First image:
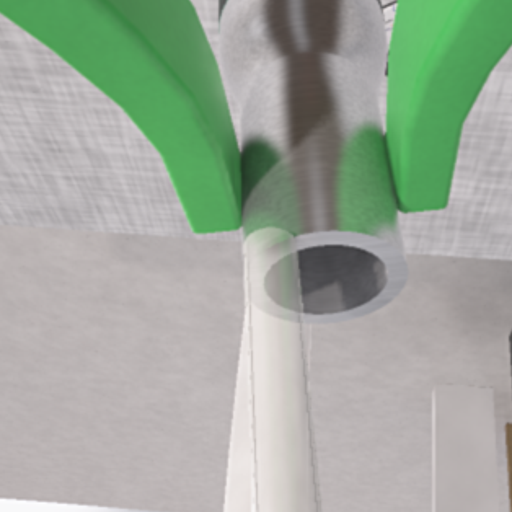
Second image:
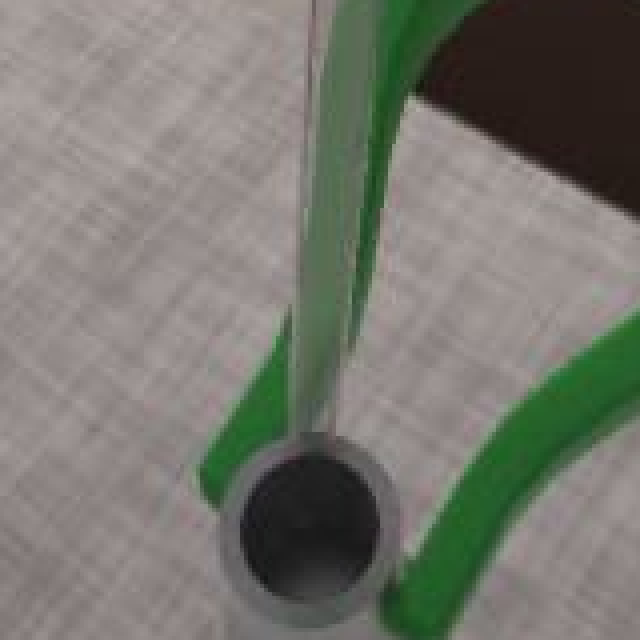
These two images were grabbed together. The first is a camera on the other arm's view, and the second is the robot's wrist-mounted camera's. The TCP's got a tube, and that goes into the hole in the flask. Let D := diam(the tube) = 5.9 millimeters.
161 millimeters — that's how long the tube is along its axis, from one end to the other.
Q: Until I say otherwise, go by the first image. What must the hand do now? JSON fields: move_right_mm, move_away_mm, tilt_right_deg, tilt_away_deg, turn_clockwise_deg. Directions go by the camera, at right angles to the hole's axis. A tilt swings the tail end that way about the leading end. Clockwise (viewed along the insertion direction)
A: {"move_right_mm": 6.3, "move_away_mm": 8.9, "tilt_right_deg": -1, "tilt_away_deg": 5, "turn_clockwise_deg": 0}
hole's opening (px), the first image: (326, 282)
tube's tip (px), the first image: (270, 245)
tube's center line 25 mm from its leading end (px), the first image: (283, 449)
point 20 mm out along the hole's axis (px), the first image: (341, 433)
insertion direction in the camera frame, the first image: [-0.09, -0.84, 0.53]
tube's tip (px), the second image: (312, 425)
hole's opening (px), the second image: (309, 527)
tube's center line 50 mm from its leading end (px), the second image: (328, 219)
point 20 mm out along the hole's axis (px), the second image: (301, 474)
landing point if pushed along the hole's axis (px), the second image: (313, 426)
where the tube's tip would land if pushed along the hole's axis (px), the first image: (270, 242)
